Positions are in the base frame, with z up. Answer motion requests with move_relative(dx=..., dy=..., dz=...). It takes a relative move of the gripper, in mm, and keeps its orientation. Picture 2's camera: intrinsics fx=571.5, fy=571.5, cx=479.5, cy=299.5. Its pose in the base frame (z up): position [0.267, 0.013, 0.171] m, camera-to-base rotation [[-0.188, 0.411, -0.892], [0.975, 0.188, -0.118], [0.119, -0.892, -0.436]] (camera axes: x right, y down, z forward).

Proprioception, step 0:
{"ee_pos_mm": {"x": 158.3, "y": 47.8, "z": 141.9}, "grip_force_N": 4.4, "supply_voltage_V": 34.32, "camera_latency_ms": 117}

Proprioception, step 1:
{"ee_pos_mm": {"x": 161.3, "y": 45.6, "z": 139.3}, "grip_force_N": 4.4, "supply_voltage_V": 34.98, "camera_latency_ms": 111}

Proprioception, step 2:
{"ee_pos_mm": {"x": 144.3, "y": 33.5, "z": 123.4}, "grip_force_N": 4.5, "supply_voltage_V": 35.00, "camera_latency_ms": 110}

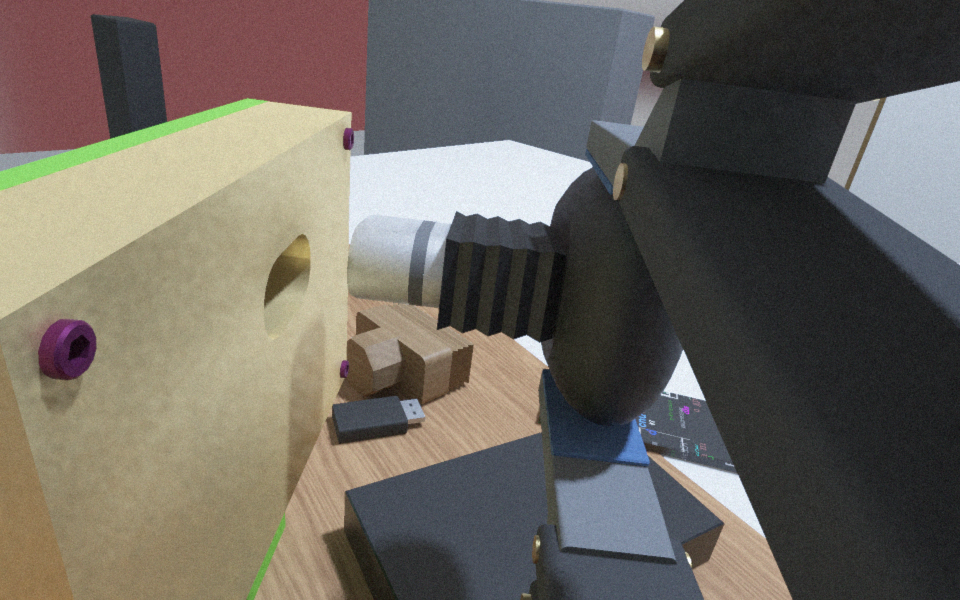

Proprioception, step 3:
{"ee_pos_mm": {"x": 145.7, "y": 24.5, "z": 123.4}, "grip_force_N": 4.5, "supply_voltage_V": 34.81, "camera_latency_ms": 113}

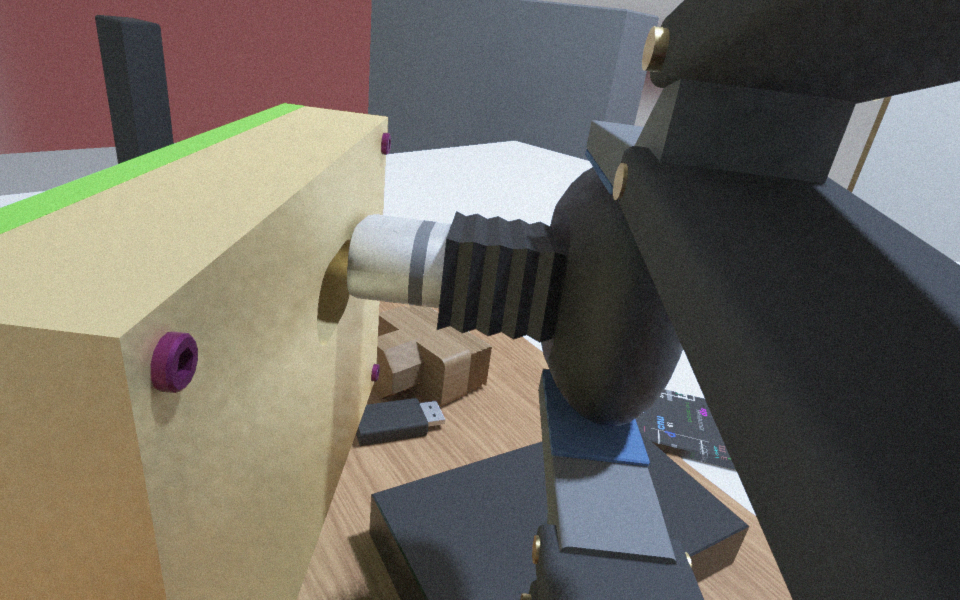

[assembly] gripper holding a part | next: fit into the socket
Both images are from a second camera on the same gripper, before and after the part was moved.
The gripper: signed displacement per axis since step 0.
{"x": -12.6, "y": -23.3, "z": -18.5}

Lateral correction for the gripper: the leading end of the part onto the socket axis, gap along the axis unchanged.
move_relative(dx=15.6, dy=2.4, dz=-1.6)
